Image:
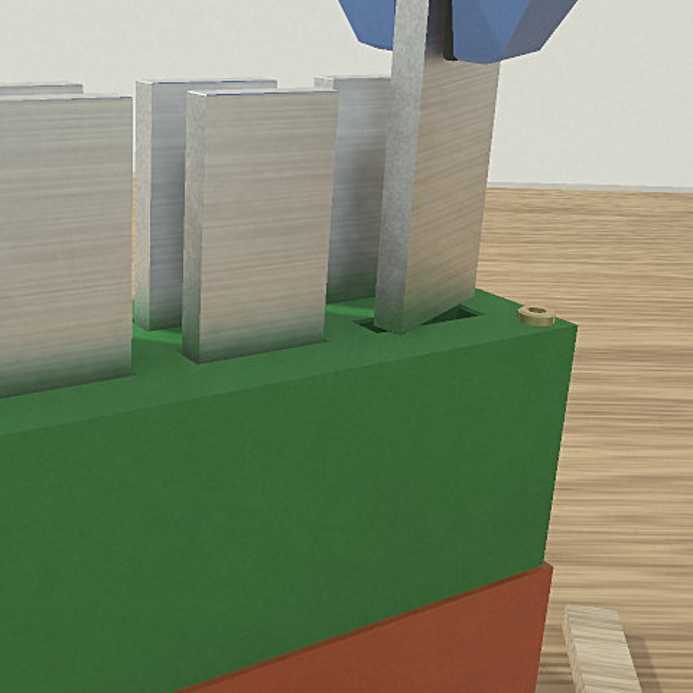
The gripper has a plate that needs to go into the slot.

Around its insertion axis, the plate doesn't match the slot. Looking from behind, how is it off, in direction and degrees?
Counter-clockwise by 16.5°
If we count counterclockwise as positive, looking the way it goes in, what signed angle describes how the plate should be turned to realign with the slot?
-16.5°
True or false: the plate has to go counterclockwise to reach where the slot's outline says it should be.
False.
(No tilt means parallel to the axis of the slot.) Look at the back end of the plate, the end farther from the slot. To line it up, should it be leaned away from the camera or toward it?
Away
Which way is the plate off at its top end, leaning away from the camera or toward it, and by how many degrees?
Toward the camera, 6.4°
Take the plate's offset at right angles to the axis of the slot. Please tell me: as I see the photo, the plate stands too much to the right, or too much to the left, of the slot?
Too much to the right
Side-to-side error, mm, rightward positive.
1 mm
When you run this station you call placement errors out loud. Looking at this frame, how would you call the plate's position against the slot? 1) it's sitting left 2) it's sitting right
2
